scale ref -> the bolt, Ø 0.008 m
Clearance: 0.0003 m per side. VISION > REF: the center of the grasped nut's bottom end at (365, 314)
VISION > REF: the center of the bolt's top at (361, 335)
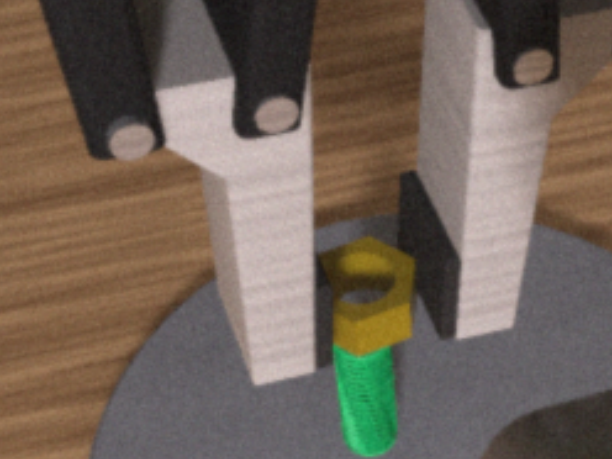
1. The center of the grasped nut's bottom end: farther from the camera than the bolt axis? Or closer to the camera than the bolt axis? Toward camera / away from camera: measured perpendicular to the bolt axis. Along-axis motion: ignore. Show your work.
Lower end at (365, 314), bolt at (361, 335)
Gap along the axis ≈ 8.6 mm
Pushed straight on, it lands at (368, 354)
Its miss has a component of 19.0 px closer to the camera
Scale that way ≈ 6.01 px/mm
Offset = 19.0 / 6.01 = 3.2 mm
Answer: closer
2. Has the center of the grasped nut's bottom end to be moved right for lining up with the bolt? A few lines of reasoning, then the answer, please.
Lower end at (365, 314), bolt at (361, 335)
Gap along the axis ≈ 8.6 mm
Pushed straight on, it lands at (368, 354)
Its miss has a component of 6.0 px right
Scale that way ≈ 7.53 px/mm
Offset = 6.0 / 7.53 = 0.8 mm
Answer: no
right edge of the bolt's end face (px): (389, 333)
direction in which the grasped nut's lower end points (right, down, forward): [0.02, 0.63, 0.78]
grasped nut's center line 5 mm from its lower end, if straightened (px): (363, 289)
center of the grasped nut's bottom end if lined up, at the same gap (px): (357, 295)
